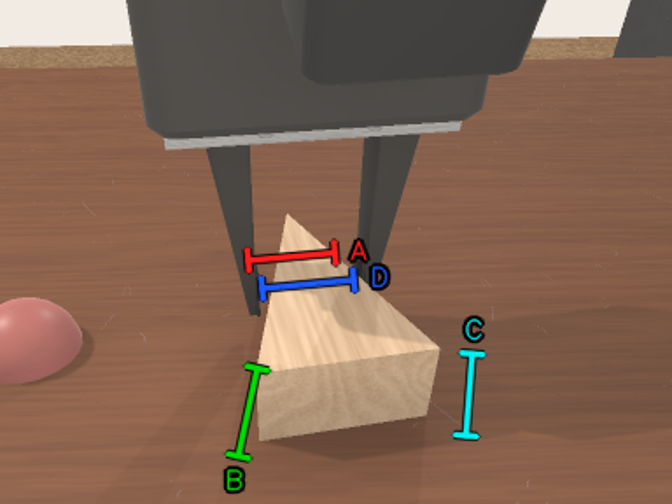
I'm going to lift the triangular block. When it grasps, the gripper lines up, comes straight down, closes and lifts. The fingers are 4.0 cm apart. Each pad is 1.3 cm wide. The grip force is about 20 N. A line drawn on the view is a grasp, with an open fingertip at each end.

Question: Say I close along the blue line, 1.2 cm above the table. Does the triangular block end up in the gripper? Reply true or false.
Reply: true
